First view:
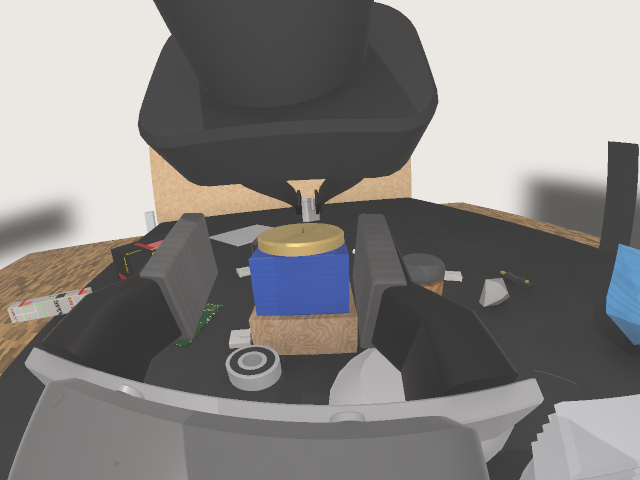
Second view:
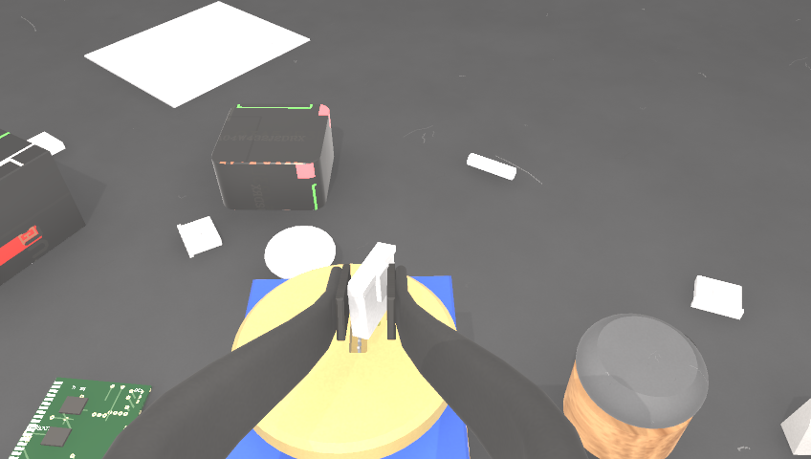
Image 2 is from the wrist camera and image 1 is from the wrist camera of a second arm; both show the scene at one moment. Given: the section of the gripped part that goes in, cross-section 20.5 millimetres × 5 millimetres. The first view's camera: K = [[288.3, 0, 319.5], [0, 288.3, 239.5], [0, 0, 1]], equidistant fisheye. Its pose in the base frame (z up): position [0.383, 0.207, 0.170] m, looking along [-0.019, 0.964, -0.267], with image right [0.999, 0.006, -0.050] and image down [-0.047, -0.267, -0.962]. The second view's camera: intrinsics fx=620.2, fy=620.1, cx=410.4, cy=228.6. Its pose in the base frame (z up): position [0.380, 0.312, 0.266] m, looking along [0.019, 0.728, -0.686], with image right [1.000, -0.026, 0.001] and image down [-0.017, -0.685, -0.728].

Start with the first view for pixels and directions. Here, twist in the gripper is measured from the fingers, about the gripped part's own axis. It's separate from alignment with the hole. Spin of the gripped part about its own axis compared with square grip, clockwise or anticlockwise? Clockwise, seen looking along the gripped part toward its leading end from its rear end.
Clockwise
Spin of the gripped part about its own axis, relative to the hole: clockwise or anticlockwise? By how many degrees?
Clockwise, 23°
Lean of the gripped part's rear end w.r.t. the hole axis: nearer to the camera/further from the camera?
Further
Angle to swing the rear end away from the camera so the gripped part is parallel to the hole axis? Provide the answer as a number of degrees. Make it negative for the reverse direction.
-9
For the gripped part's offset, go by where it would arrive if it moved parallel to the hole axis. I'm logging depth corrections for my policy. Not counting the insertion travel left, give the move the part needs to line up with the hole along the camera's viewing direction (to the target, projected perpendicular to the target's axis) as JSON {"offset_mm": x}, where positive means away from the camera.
{"offset_mm": 2.7}
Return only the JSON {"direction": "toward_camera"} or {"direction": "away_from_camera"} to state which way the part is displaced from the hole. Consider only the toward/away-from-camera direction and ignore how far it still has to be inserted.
{"direction": "toward_camera"}
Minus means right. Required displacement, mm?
5.0 mm
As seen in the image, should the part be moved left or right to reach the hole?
Left
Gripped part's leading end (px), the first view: (311, 221)
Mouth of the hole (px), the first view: (305, 229)
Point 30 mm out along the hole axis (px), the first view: (303, 191)
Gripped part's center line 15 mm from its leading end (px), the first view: (310, 201)
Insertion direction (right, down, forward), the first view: [0.05, 0.96, 0.27]
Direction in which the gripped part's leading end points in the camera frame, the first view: [0.08, 0.99, 0.11]
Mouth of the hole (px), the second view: (359, 324)
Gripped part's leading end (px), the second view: (375, 314)
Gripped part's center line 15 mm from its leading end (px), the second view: (371, 273)
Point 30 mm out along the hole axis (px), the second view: (352, 253)
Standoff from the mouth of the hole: 7.2 mm
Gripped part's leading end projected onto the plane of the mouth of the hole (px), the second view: (376, 330)
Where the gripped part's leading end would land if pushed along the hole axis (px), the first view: (312, 230)
